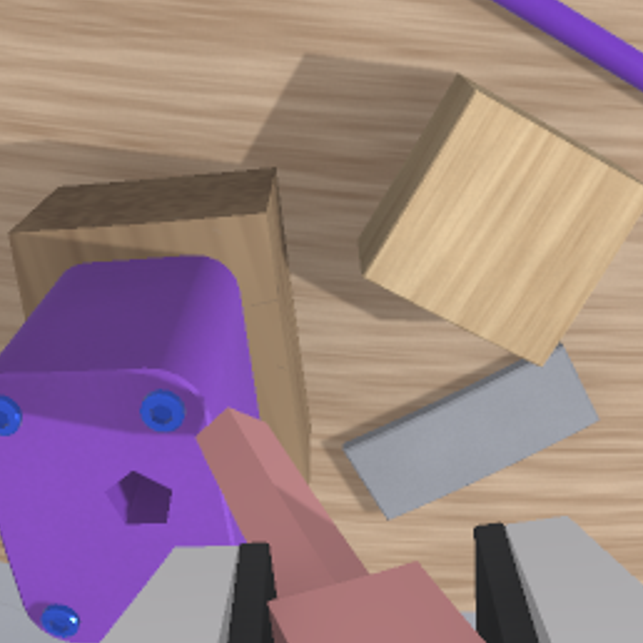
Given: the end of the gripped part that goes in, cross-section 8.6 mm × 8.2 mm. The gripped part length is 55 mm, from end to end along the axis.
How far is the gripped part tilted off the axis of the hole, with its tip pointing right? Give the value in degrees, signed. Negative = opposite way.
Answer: -18.0
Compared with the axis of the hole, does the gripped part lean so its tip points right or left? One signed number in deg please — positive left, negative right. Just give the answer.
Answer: 18.0
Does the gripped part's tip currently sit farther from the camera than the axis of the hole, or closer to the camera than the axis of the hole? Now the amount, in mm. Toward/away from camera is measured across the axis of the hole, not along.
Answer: 16.1 mm closer
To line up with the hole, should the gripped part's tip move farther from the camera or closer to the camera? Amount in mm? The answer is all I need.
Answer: 16.1 mm farther
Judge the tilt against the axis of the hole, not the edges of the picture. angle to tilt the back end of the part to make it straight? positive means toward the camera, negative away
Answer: -6.8°
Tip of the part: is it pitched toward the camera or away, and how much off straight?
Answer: Away, 6.8°
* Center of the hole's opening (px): (140, 500)
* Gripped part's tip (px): (232, 439)
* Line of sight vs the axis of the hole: 35.3 degrees
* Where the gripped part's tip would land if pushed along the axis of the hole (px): (236, 417)
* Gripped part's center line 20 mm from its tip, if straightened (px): (214, 536)
